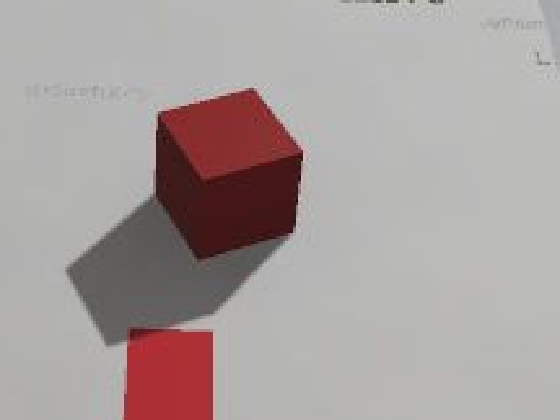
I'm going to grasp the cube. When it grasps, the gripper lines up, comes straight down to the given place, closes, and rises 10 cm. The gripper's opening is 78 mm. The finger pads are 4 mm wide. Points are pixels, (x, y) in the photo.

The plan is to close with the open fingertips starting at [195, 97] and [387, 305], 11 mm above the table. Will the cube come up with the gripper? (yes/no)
yes
